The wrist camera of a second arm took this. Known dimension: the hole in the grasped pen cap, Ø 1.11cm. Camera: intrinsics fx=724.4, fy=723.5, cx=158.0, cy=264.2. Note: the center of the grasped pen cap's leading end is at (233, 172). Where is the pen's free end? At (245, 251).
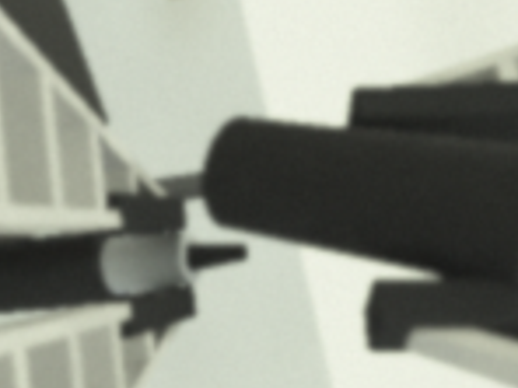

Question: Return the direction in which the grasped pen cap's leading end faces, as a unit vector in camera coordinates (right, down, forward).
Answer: [-0.77, -0.21, 0.60]
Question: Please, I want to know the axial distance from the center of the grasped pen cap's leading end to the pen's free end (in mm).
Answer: 7.0
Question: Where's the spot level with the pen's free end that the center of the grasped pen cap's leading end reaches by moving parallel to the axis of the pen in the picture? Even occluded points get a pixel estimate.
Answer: (183, 180)
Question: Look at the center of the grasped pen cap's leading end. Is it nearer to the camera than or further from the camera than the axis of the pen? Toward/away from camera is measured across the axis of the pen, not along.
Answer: Nearer
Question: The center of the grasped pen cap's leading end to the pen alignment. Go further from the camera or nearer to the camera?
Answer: Further
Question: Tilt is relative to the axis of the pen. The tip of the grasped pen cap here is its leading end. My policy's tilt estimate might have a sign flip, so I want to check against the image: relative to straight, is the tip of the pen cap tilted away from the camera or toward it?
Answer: The tip is tilted away from the camera.
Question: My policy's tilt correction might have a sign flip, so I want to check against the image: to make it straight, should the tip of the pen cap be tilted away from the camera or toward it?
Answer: The tip should be tilted toward the camera.
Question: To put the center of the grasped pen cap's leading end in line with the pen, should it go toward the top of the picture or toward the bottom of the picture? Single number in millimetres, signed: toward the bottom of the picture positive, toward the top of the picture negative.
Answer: 11.3
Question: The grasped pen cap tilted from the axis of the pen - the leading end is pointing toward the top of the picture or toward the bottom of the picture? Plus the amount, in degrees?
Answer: 16 degrees up
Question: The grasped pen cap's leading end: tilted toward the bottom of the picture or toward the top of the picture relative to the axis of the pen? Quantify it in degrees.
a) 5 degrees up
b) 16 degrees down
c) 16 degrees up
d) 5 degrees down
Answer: c
